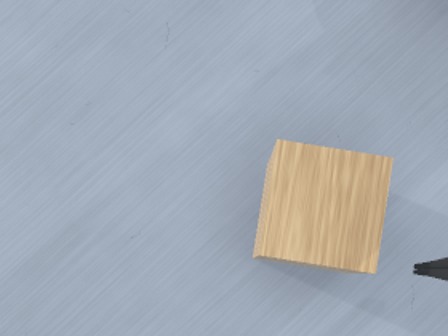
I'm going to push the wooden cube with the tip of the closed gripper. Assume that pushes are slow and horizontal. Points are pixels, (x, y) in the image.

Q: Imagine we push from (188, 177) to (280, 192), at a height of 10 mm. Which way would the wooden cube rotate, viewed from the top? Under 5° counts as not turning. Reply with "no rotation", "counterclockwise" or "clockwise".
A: clockwise
